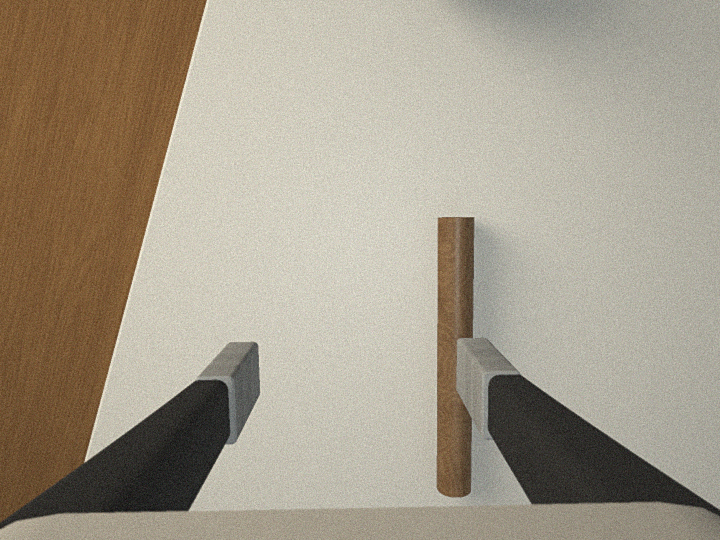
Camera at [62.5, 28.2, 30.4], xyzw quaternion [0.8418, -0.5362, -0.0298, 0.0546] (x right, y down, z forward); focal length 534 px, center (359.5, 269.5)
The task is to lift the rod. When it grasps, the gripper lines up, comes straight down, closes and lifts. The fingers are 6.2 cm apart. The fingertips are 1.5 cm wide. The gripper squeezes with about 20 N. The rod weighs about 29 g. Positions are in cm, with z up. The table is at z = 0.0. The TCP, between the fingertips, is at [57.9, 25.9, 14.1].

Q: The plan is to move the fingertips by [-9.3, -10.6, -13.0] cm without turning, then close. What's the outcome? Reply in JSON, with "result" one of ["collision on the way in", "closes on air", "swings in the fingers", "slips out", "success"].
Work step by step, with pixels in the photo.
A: Open fingertips: [400, 514] and [506, 512]
Their height above the table: 1.0 cm
Way in: clear.
Between the pads: nothing. They close 0.8 cm to the side of it.
Answer: {"result": "closes on air"}

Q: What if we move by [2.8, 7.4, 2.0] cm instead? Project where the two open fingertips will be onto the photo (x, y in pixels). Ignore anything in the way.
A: [30, 183] and [265, 179]
